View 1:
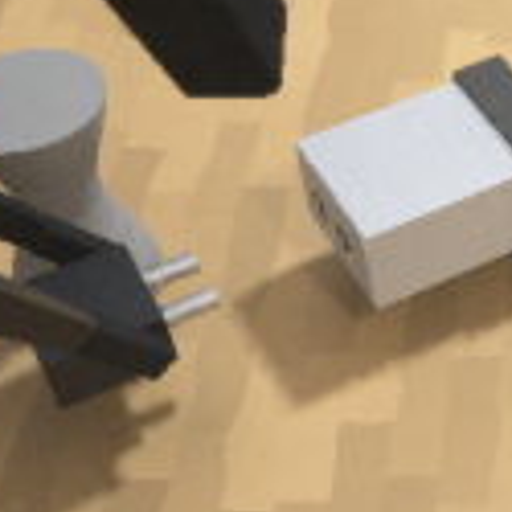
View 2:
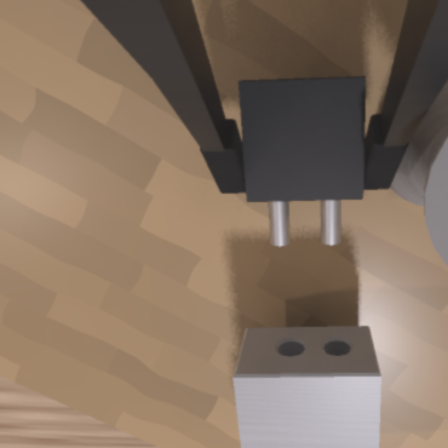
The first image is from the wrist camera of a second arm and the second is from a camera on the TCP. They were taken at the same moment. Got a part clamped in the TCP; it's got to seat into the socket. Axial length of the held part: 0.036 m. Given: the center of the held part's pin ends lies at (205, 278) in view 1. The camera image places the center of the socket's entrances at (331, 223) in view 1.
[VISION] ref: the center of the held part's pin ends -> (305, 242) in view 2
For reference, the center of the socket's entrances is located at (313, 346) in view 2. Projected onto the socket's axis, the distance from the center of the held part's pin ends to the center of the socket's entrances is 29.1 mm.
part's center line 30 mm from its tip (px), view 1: (64, 336)
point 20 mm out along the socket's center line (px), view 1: (244, 258)
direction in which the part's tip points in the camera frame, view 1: [0.85, -0.38, 0.37]
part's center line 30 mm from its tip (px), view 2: (302, 110)
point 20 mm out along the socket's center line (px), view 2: (311, 276)
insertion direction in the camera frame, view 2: [0.05, 0.94, 0.35]
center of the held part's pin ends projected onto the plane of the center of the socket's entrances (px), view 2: (309, 346)
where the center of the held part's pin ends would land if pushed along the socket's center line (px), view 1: (333, 226)

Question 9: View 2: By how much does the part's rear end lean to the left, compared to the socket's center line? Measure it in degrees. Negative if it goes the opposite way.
-1

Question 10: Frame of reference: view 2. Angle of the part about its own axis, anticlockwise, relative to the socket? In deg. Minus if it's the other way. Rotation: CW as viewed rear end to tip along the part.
1
